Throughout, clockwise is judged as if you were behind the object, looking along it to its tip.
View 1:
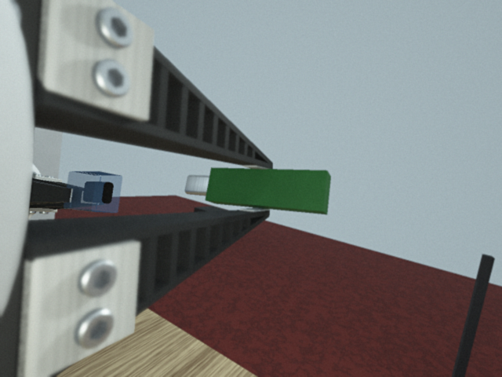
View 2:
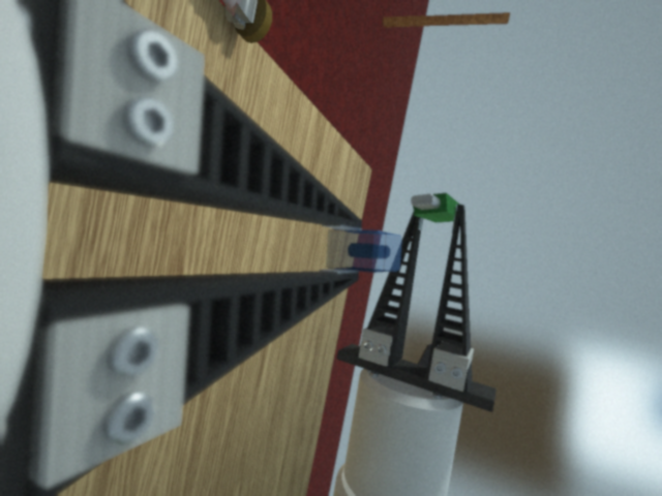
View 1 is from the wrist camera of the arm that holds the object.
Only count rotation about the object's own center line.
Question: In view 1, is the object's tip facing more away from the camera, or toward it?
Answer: Away
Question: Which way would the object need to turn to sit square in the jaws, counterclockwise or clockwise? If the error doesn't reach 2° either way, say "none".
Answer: Counterclockwise
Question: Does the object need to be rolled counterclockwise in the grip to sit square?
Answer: Yes
